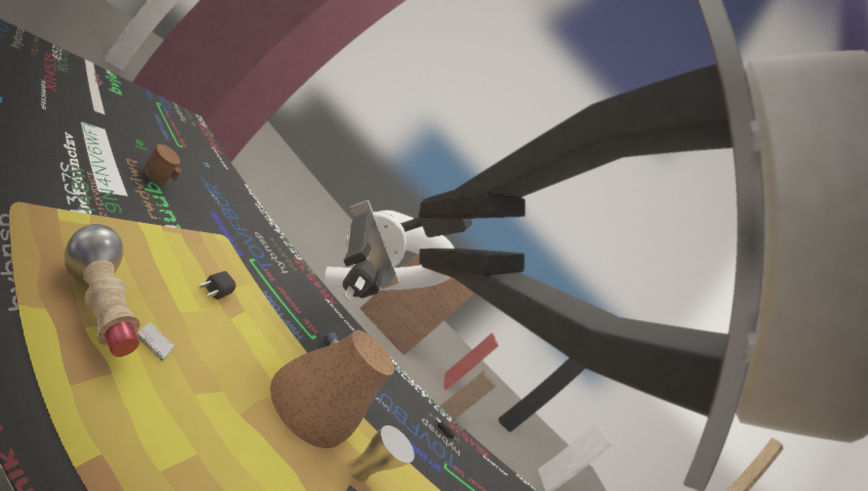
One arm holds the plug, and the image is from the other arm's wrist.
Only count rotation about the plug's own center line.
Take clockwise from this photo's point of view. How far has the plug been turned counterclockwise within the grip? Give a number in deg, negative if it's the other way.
+24
